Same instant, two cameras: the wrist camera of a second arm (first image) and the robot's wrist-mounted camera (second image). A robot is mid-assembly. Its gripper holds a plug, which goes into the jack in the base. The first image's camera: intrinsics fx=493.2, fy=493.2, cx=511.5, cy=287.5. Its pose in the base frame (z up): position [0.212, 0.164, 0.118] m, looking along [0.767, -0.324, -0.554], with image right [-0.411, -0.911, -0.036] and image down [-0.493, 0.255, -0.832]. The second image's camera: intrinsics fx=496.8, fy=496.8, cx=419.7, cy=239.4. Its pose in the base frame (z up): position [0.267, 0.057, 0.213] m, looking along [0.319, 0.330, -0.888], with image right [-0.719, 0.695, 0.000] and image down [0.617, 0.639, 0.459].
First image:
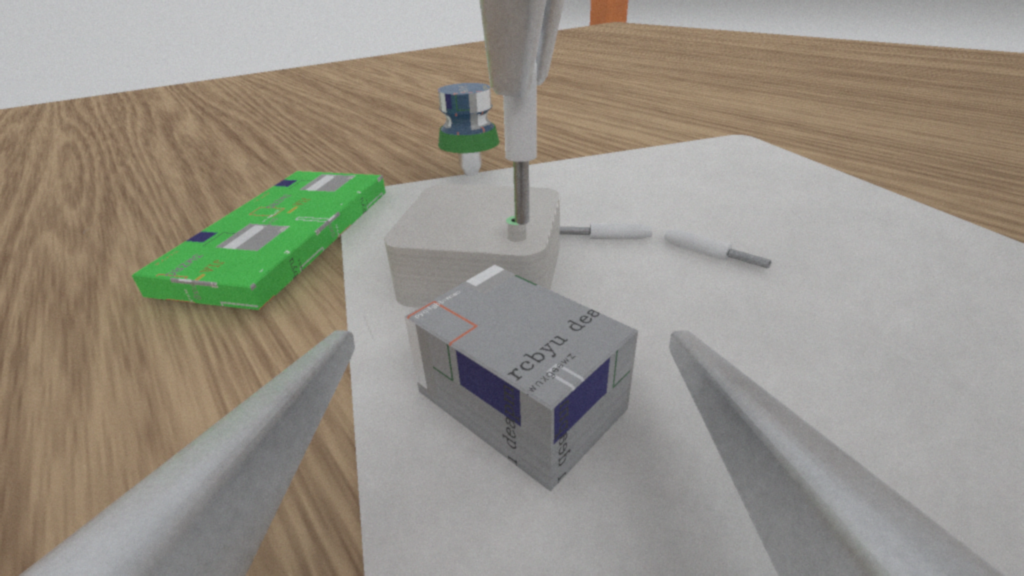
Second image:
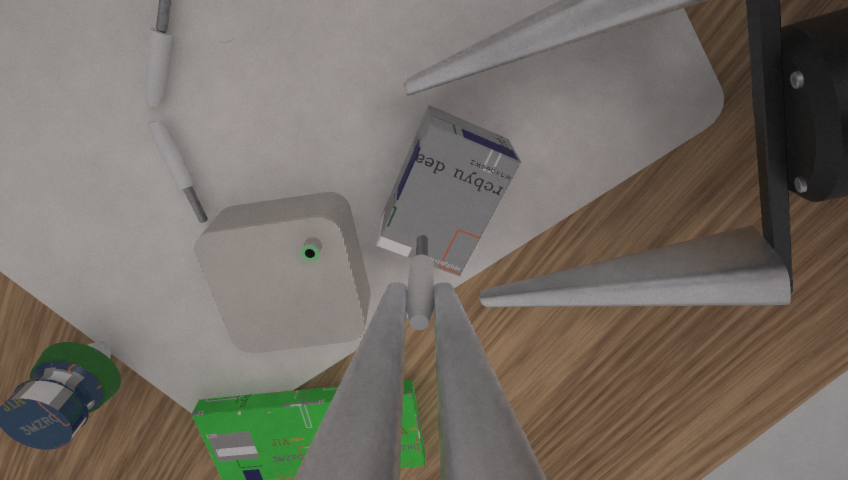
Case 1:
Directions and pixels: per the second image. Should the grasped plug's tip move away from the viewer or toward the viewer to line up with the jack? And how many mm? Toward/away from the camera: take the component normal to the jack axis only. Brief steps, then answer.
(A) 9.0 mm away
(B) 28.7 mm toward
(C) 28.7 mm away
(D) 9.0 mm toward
The second image: tip at [422, 239], jack at [309, 253]
The first image: tip at [522, 222], jack at [516, 220]
Let g be the gap along the axis, d the offset away from the second image's camera, and s the offset to the right in the second image
s ≈ 39.9 mm
In the second image it looks -18.6 mm out along the axis: 0.52 g + 0.84 d - 0.16 s = -18.6
In the first image it looks -0.7 mm out along the axis: 0.9 g + 0.24 d - 0.36 s = -0.7
Solving: g = 22.8 mm, d = -28.7 mm
=> C
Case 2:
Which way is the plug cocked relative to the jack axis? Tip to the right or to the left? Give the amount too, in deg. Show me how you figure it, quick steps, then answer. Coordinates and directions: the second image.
Tip at [422, 239]
30 mm back along its center line: [420, 285]
If it were straight, that would be at [422, 285]
The difference has a component of 2.1 px to the left
At about 3.36 px/mm, that's 2.1 / 3.36 = 0.6 mm
Its tail end leans asin(0.6 / 30) = 1° that way, so its tip points to the right
=> Right, 1 deg
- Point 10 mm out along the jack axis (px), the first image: [515, 195]
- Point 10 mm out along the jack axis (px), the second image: [304, 265]
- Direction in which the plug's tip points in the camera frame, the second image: [0.02, -0.46, 0.89]
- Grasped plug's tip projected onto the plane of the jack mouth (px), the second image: [422, 212]
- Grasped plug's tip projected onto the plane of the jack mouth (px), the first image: [524, 293]
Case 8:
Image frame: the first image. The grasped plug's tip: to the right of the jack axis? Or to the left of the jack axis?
Right
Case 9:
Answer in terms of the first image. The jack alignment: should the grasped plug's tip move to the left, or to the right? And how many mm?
Left, 1.8 mm
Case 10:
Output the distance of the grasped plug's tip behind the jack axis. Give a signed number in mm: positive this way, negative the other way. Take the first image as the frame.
-49.2
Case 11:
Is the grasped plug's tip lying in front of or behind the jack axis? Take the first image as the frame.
In front
